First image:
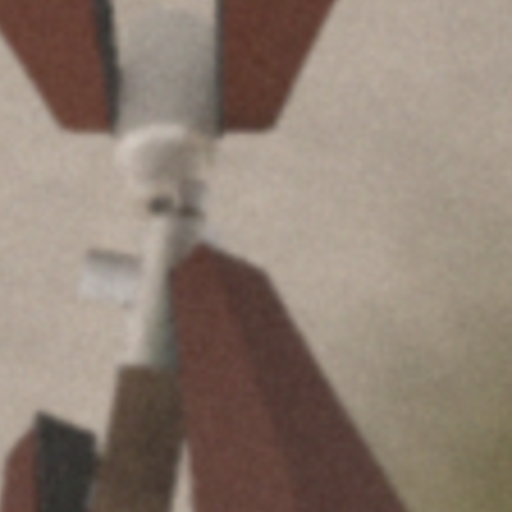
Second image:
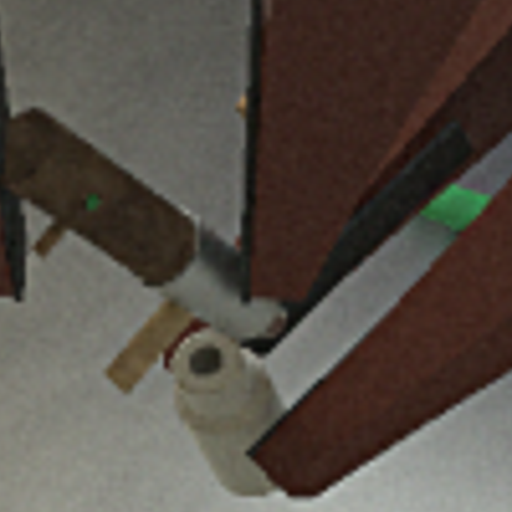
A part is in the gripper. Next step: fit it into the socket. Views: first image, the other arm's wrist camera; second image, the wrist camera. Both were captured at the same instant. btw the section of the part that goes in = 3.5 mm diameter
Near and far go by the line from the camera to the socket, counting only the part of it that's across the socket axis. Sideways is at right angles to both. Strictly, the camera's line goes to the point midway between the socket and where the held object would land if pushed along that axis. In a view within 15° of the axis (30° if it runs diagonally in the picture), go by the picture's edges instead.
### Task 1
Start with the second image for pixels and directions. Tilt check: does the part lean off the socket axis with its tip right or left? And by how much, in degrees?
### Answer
19° right

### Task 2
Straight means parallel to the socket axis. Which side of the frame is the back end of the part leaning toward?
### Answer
Left

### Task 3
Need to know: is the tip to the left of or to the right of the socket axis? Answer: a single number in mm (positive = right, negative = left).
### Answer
8

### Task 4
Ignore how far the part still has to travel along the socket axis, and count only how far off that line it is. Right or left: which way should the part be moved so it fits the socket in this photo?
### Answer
left
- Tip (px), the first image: [194, 185]
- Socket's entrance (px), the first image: [164, 207]
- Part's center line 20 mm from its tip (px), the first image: [156, 381]
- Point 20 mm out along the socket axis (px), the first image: [159, 374]
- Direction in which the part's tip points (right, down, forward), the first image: [0.17, -0.91, 0.39]
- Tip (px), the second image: [272, 322]
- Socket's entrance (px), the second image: [206, 361]
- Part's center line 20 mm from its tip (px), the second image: [162, 245]
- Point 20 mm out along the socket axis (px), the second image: [154, 265]
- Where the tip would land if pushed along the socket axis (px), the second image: [278, 335]
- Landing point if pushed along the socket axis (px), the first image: [195, 162]

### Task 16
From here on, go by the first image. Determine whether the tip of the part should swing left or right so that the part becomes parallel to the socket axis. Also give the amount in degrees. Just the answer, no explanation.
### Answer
9° left

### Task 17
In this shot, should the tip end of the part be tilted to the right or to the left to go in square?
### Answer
It should be tilted to the left.

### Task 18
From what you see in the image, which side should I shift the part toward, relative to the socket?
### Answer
The left
